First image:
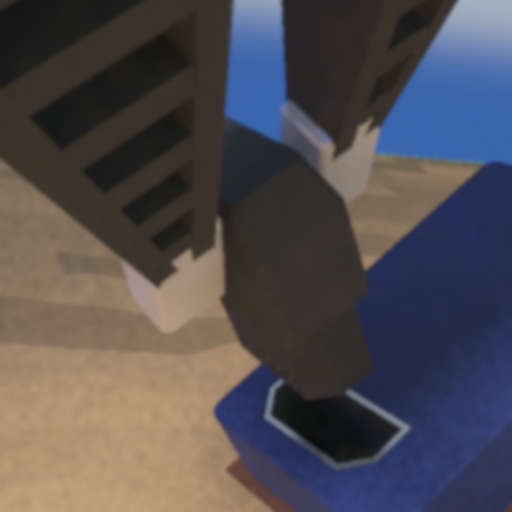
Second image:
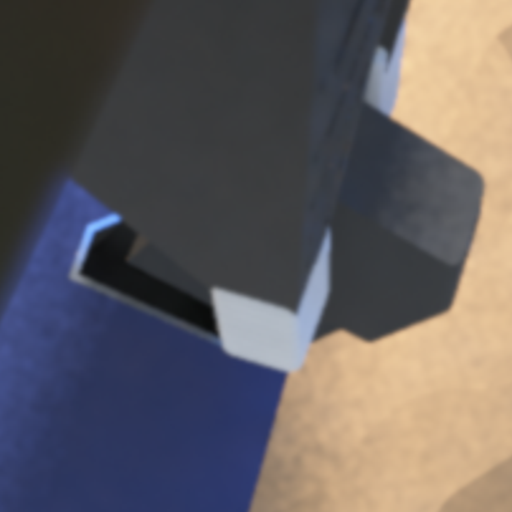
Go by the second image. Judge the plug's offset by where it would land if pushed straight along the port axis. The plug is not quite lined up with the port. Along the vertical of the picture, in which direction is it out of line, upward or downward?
Downward
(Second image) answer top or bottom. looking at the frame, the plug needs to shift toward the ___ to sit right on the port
top
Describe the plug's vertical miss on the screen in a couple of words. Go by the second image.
Too far down
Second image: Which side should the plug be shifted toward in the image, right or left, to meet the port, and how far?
Left, 1.8 mm
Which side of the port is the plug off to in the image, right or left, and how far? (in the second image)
Right, 1.8 mm
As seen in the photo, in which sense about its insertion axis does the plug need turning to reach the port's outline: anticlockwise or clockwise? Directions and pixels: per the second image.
anticlockwise
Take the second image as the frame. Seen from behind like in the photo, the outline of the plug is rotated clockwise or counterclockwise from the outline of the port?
clockwise
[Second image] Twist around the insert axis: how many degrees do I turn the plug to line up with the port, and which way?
3.5°, counterclockwise
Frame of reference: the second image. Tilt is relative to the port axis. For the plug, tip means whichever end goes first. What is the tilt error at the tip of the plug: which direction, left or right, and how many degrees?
Right, 3.3°
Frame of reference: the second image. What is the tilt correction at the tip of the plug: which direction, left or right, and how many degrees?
Left, 3.3°
